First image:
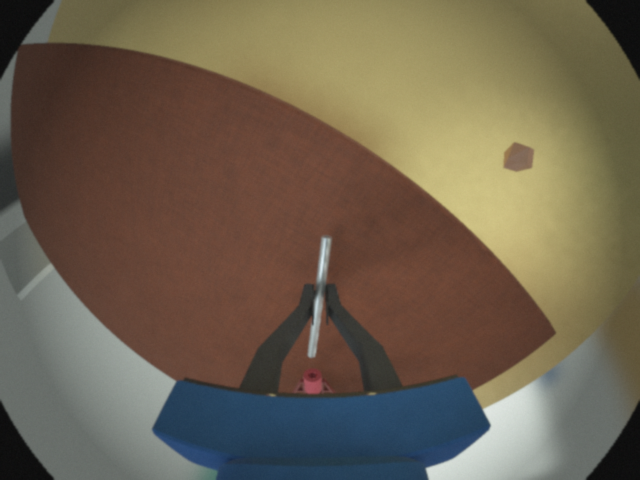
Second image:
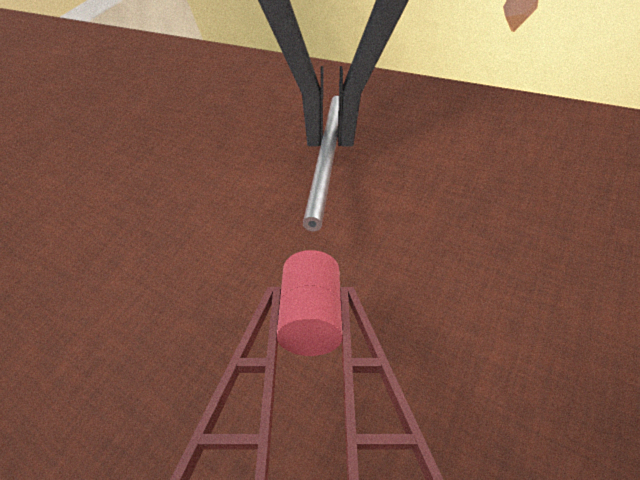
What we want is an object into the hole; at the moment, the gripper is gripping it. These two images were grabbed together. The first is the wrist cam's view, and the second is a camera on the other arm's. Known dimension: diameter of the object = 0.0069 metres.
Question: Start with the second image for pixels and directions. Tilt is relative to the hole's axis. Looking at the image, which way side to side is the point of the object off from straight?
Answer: Left
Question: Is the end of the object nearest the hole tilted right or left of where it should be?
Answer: left
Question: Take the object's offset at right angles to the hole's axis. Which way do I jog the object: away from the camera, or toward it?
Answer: toward
